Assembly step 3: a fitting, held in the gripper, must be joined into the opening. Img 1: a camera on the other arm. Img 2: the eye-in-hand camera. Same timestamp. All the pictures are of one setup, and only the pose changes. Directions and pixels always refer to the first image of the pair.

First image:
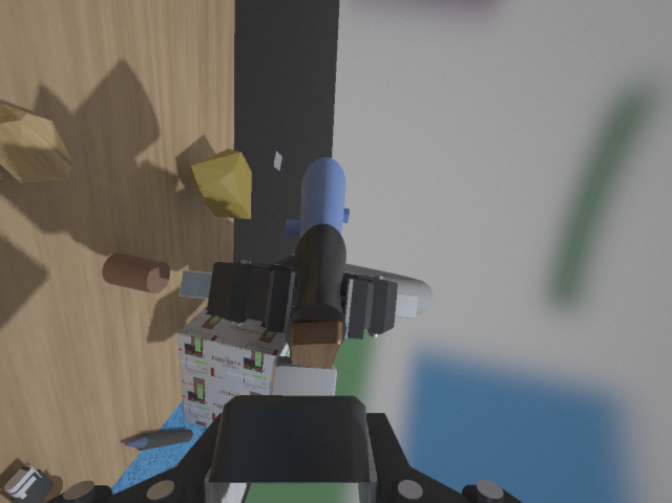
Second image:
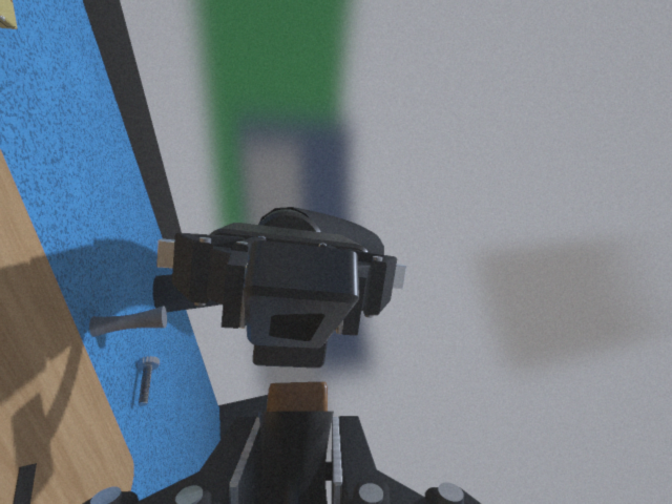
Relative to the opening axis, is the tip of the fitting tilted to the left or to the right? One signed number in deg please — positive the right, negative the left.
-1.0

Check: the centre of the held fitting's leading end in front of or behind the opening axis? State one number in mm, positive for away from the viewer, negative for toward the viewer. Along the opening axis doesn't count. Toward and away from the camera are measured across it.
4

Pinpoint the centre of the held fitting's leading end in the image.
(313, 356)

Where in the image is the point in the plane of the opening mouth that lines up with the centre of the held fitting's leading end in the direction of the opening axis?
(311, 418)

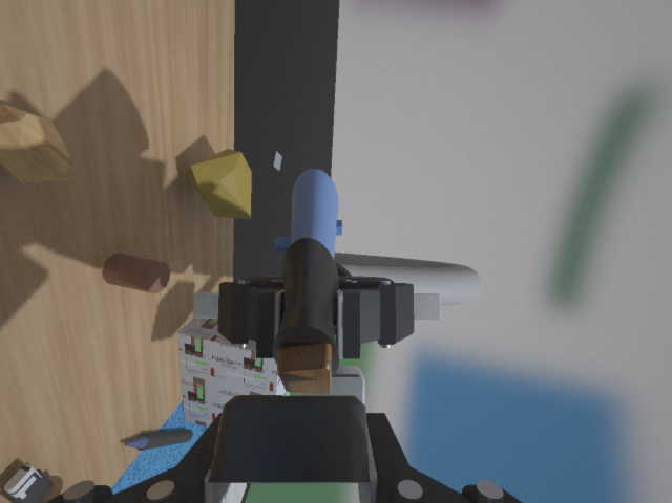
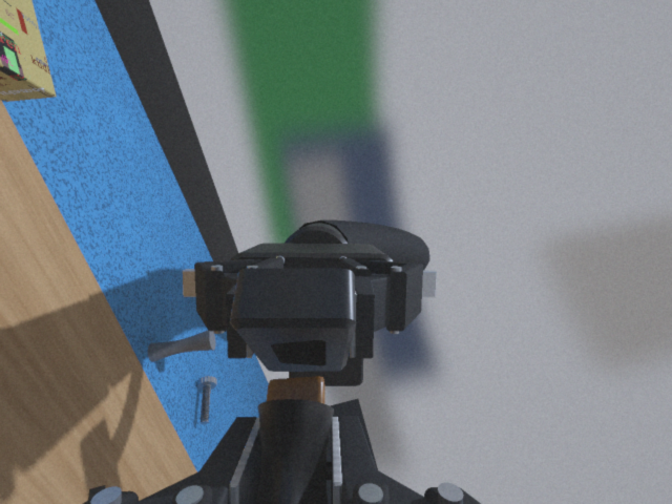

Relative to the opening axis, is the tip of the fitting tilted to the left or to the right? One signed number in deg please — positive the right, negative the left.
0.0

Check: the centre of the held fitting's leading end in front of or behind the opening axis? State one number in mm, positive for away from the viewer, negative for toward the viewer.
0

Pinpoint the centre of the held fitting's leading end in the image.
(306, 383)

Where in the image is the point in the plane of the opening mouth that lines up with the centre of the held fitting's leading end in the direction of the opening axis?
(304, 416)

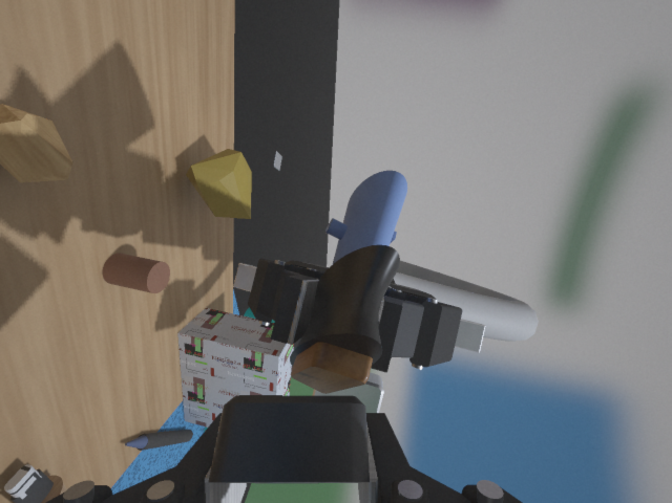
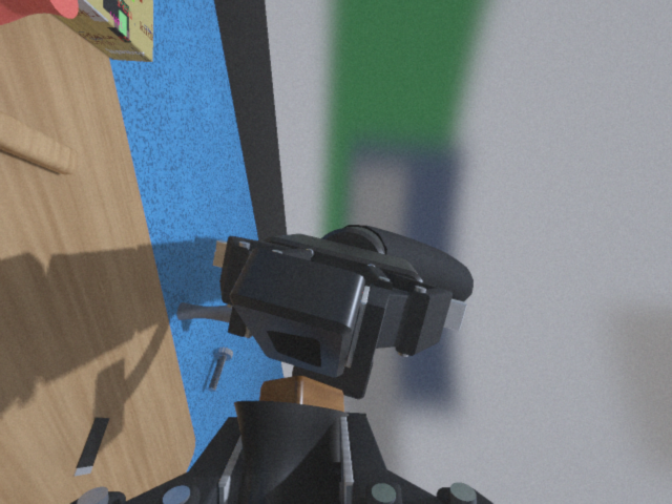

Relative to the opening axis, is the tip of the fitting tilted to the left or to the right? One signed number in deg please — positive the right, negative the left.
-15.9

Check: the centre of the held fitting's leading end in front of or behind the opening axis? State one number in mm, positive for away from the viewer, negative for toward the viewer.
-4

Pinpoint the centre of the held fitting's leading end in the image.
(321, 380)

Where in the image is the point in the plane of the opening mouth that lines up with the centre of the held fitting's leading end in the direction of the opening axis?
(321, 414)

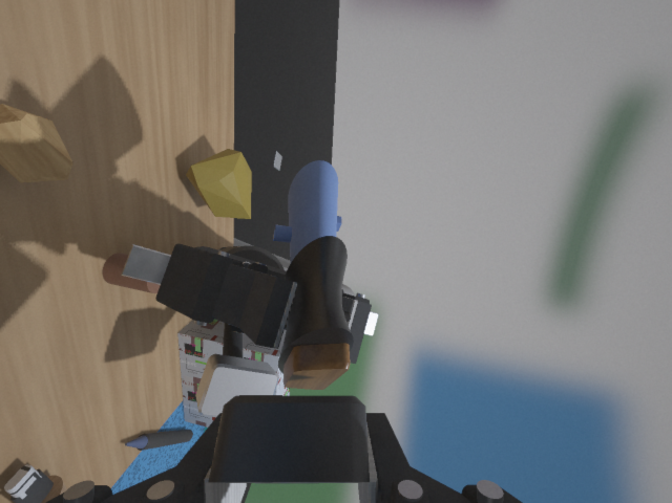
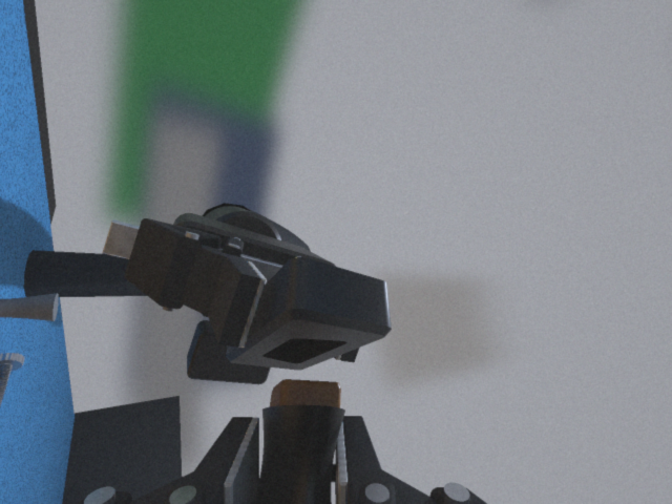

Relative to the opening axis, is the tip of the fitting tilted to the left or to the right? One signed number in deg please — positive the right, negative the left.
2.5

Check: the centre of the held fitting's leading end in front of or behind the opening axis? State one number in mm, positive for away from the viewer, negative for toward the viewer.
-1

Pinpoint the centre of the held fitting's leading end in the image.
(312, 380)

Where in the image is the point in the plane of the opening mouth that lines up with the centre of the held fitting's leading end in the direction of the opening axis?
(310, 416)

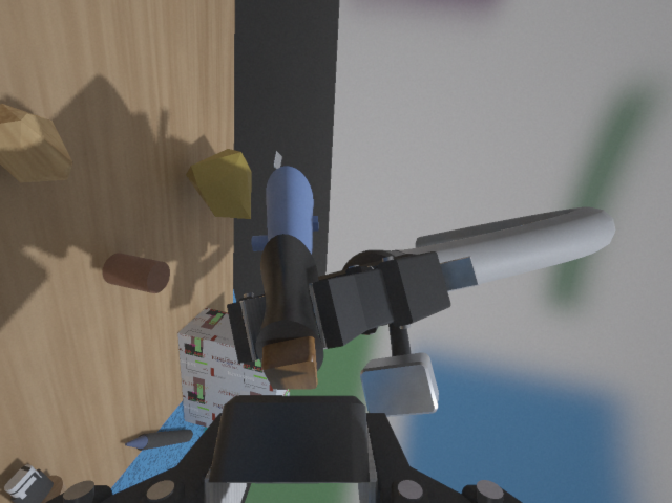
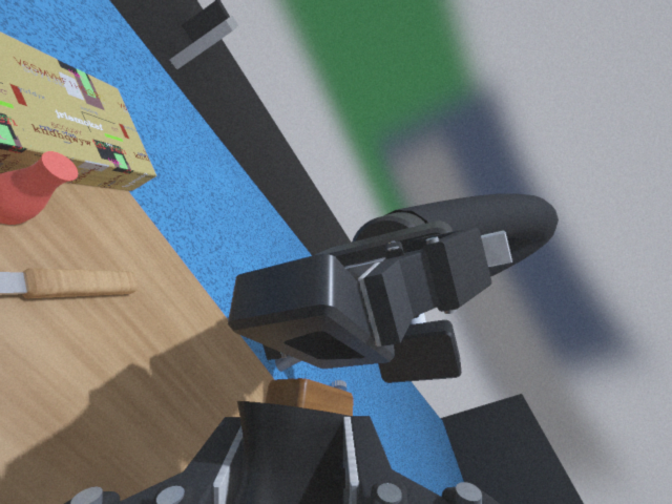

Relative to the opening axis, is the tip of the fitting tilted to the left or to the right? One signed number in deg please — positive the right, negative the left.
5.4

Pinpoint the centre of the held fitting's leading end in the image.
(292, 378)

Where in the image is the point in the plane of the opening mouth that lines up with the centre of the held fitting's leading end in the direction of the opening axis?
(289, 416)

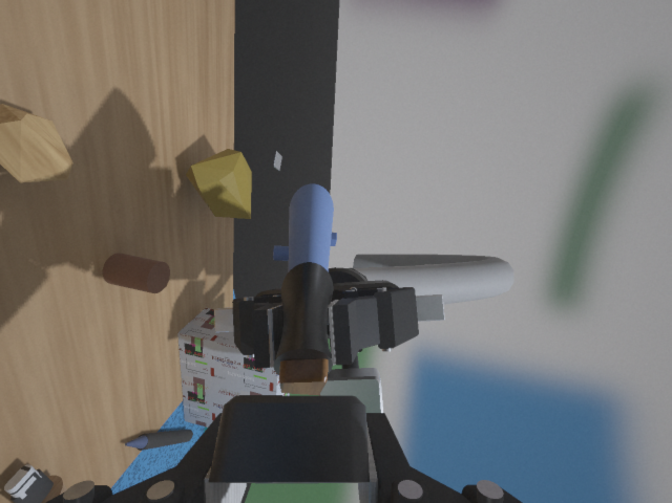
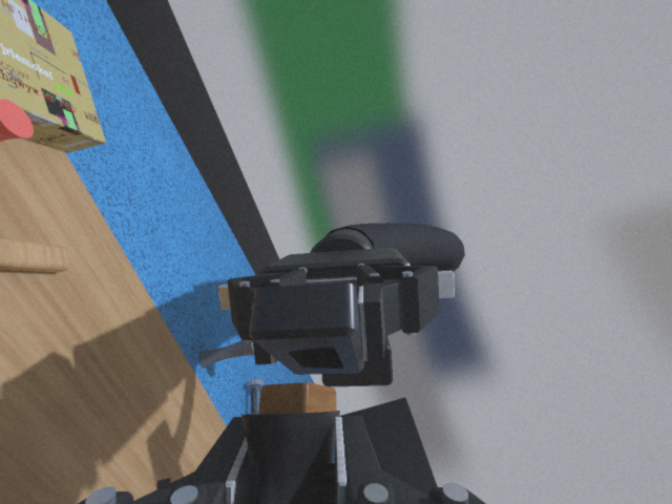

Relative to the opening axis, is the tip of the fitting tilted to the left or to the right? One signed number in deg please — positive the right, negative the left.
0.4

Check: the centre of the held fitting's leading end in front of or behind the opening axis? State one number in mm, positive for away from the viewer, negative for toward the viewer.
15

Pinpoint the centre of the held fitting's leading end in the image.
(301, 389)

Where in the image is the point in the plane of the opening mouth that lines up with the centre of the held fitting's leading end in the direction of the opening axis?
(299, 424)
